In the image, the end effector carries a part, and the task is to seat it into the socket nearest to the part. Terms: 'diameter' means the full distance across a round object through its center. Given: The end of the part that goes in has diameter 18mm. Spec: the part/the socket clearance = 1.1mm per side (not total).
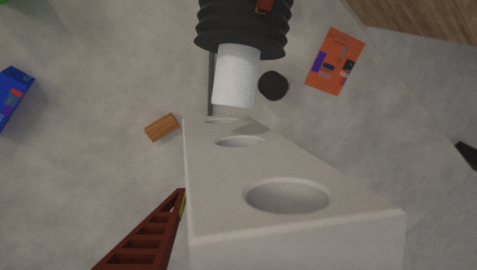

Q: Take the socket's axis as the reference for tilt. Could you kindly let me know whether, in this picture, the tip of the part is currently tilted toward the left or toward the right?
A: The tip is tilted toward the left.
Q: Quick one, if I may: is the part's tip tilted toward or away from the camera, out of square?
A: Toward
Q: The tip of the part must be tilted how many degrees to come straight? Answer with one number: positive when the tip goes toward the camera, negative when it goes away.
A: -8°
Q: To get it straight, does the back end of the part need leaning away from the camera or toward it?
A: Toward the camera
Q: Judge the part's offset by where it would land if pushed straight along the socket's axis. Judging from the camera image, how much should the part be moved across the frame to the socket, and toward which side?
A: 2.7 mm toward the right
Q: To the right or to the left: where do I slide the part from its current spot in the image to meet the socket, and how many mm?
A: To the right, 2.7 mm
